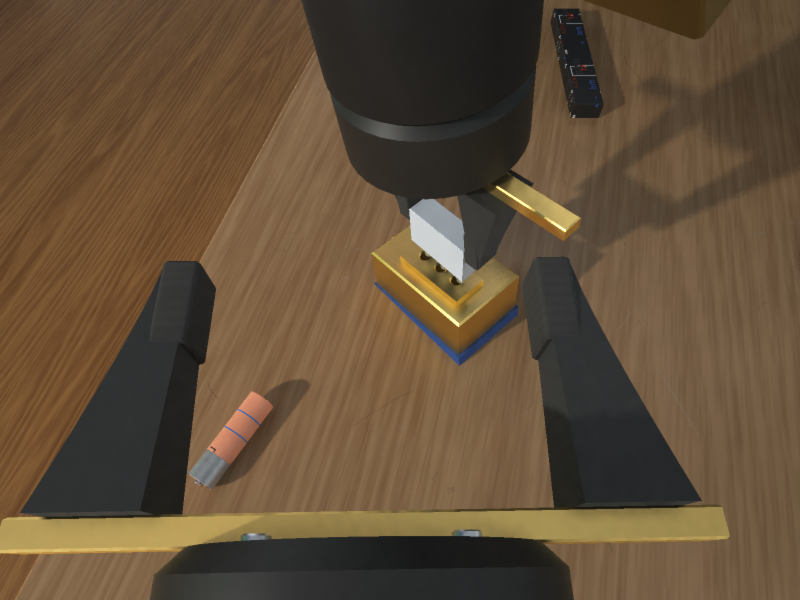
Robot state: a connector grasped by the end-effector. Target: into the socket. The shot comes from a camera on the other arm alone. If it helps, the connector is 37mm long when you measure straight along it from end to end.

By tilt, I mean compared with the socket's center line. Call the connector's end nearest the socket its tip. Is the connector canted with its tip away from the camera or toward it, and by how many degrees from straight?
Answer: Tip away from the camera, 4°
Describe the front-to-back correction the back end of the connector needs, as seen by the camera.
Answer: Leaning away from the camera
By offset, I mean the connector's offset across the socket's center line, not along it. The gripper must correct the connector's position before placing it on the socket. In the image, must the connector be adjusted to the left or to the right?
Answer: To the left
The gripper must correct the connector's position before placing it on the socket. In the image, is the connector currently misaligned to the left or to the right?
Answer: To the right
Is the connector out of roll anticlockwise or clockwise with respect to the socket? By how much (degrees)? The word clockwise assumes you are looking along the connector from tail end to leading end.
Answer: 0°
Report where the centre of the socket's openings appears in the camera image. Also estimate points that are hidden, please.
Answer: (440, 267)
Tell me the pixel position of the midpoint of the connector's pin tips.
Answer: (444, 266)
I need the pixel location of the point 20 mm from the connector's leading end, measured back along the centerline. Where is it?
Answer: (445, 243)
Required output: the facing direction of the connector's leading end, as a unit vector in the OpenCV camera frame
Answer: [0.06, 0.51, 0.86]
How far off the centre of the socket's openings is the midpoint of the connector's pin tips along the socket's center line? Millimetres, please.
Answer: 2 mm
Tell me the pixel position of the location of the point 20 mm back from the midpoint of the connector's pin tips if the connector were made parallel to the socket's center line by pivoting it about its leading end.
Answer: (444, 241)
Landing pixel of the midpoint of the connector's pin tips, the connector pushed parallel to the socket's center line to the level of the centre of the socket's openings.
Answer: (445, 268)
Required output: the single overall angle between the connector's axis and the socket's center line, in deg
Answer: 5
